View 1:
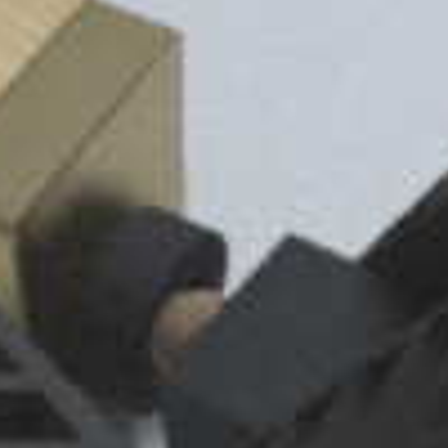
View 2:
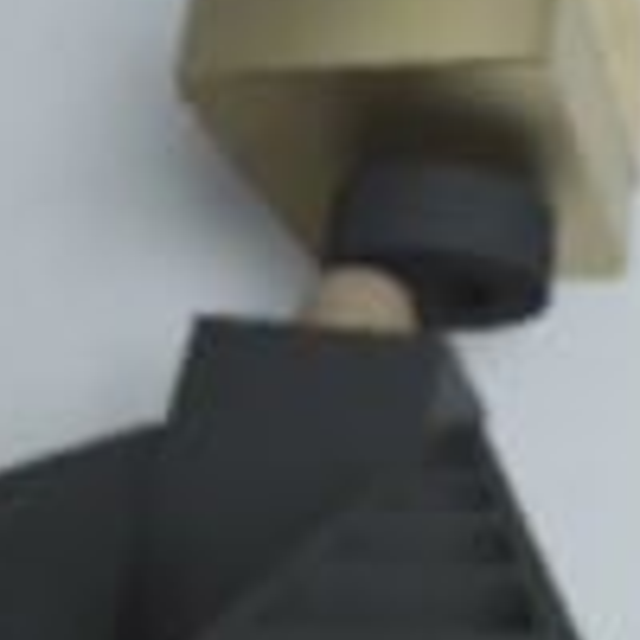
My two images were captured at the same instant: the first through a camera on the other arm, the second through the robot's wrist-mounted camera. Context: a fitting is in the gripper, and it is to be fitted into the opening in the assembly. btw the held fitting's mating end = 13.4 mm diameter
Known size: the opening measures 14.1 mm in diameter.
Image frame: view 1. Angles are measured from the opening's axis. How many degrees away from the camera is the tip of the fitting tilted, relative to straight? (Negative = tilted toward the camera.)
8°

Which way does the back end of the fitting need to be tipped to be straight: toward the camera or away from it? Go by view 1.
The back end needs to be tipped away from the camera.

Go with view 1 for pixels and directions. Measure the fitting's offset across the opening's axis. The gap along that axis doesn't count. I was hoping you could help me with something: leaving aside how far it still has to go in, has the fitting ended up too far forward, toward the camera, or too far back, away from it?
forward
